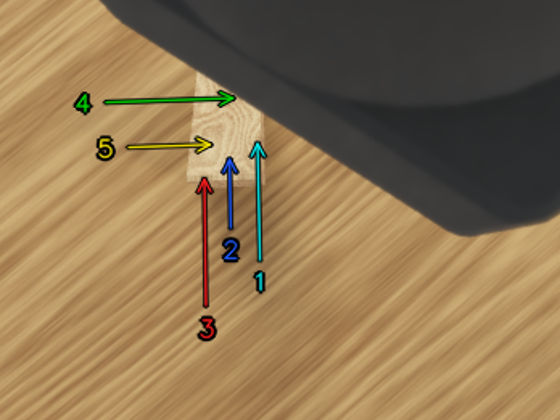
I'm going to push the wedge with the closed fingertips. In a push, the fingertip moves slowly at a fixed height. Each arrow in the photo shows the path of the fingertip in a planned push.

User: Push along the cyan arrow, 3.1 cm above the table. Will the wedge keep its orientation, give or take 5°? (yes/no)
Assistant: no
